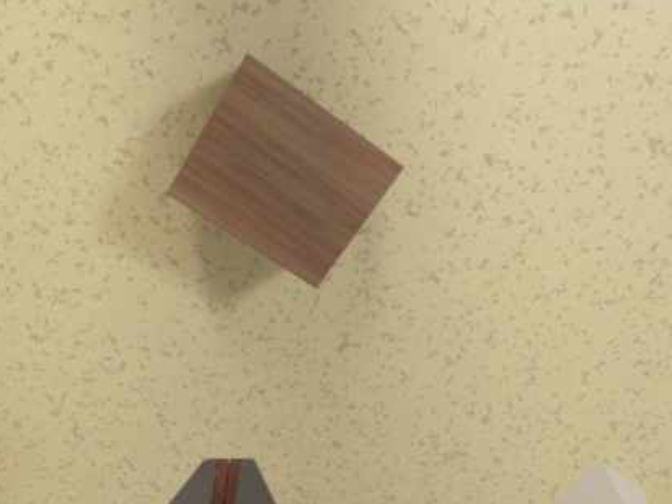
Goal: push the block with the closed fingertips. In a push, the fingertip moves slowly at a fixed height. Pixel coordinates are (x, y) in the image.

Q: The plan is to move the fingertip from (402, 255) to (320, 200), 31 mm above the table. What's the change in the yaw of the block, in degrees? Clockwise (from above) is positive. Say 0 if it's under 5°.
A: 0
